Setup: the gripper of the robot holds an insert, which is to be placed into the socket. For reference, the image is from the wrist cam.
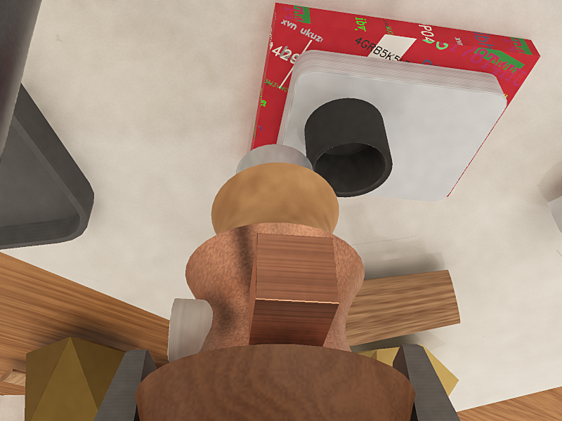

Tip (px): [274, 172]
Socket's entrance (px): [349, 170]
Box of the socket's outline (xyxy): [314, 144, 385, 193]
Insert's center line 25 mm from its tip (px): [275, 257]
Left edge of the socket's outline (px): [314, 173]
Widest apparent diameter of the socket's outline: 72 px
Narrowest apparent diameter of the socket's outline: 48 px
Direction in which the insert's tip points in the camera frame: [-0.01, -0.75, 0.66]
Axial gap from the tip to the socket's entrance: 0.008 m
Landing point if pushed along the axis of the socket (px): [274, 149]
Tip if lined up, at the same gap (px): [353, 192]
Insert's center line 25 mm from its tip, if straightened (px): [276, 260]
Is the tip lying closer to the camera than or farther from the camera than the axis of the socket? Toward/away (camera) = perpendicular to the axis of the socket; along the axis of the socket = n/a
Closer
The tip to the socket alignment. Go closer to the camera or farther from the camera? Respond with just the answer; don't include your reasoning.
Farther
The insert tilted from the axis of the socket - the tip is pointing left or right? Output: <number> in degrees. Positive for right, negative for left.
0
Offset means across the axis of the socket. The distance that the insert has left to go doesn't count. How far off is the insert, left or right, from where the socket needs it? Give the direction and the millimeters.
19 mm left
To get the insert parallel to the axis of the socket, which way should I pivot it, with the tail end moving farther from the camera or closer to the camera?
Farther
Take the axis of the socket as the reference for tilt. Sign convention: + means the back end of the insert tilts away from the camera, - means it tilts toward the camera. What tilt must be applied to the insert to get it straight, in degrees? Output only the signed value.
+3
